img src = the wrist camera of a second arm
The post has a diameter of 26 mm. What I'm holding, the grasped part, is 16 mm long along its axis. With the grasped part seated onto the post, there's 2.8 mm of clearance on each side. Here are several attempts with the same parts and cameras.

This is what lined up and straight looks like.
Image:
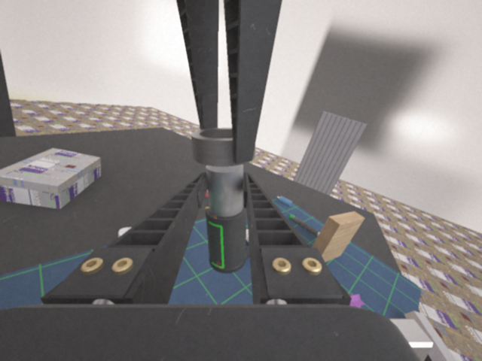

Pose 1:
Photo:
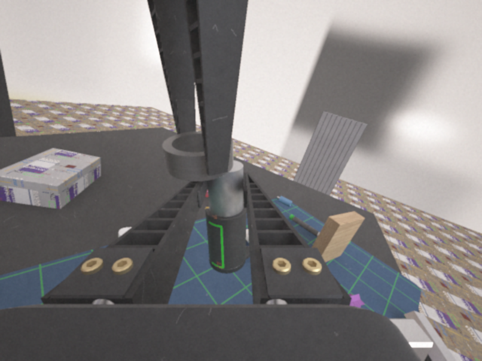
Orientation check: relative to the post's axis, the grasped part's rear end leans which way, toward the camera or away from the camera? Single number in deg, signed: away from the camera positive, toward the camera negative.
-7
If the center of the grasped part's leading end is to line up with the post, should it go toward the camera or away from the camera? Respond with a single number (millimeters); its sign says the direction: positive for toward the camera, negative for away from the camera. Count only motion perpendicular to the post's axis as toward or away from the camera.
-8
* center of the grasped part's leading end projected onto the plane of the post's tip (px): (201, 170)
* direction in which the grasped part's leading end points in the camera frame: [-0.01, 0.85, 0.53]

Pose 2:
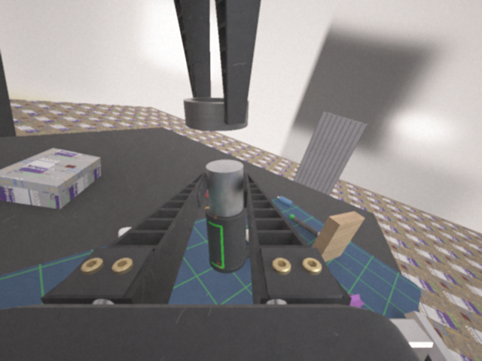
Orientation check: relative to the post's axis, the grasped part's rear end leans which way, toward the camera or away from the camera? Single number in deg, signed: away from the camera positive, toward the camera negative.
-2
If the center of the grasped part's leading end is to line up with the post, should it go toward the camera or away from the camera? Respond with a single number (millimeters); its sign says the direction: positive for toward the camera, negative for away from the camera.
9
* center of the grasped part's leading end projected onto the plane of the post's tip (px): (218, 161)
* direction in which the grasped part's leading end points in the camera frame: [-0.02, 0.89, 0.45]
